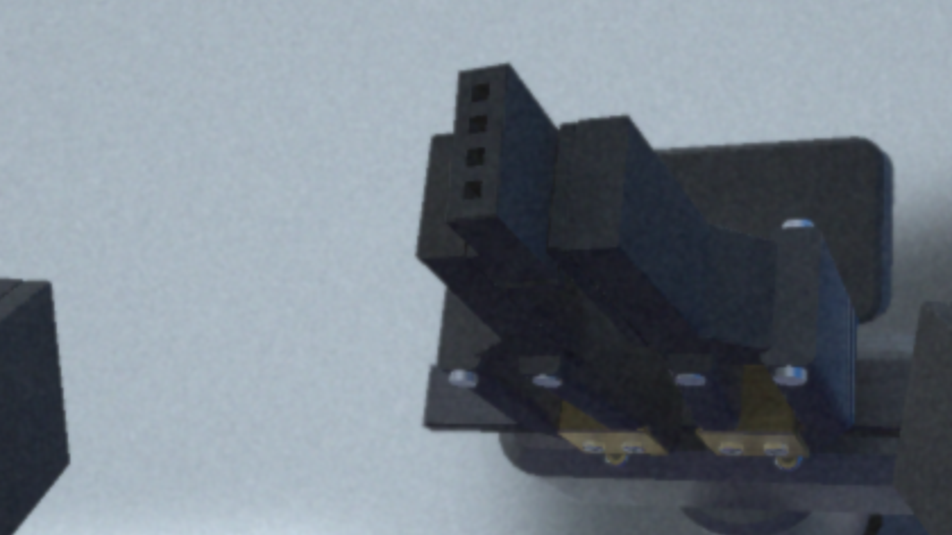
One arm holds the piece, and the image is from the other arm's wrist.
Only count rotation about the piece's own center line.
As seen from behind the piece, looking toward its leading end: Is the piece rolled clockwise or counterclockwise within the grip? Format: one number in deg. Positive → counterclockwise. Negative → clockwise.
-3
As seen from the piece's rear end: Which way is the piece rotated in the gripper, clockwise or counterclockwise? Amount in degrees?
Clockwise, 3 degrees
